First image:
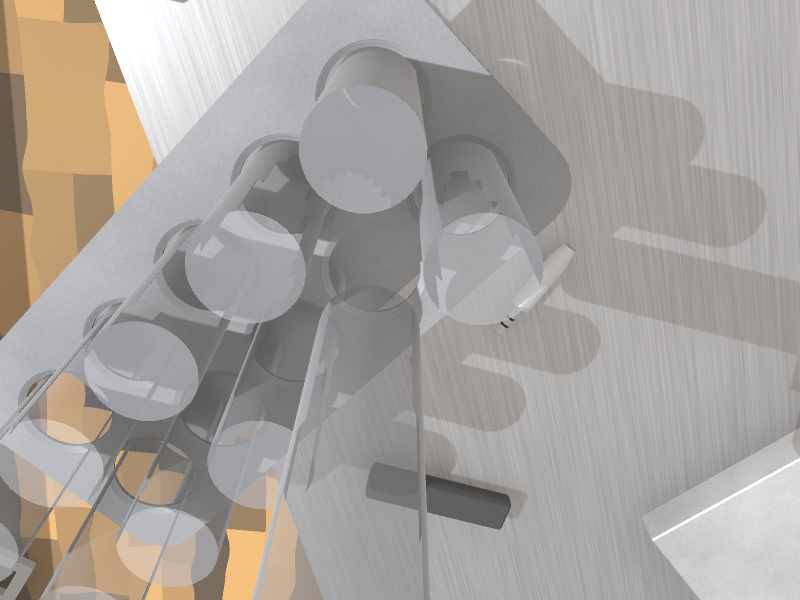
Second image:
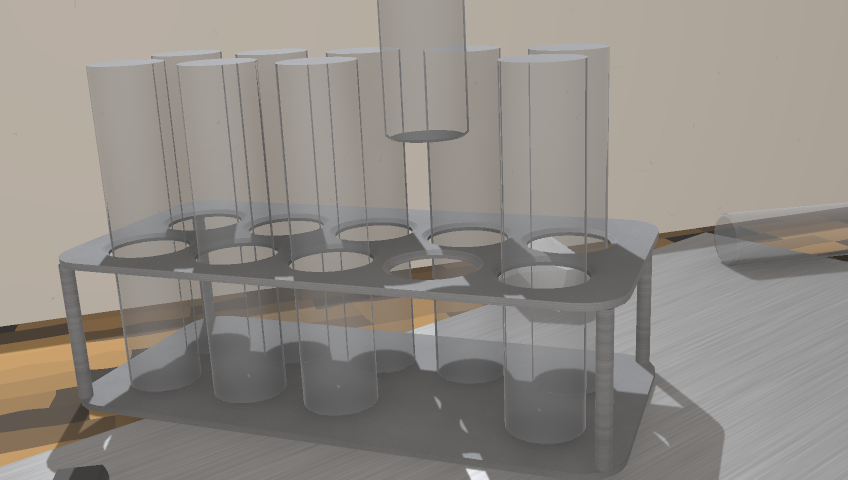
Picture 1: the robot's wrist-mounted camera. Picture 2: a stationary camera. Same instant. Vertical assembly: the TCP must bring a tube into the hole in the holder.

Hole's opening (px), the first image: (374, 271)
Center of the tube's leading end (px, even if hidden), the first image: (369, 330)
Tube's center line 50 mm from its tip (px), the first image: (357, 445)
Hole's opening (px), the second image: (432, 263)
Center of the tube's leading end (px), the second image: (427, 136)
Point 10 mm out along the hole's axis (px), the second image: (431, 233)
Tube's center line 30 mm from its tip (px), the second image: (422, 34)
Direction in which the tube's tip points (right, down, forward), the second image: [0.05, 0.96, 0.27]
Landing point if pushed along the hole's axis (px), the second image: (432, 264)
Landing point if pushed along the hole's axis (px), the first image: (374, 271)
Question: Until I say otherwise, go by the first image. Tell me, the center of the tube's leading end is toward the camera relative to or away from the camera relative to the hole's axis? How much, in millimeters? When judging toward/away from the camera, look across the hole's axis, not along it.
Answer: Away, 0.1 mm
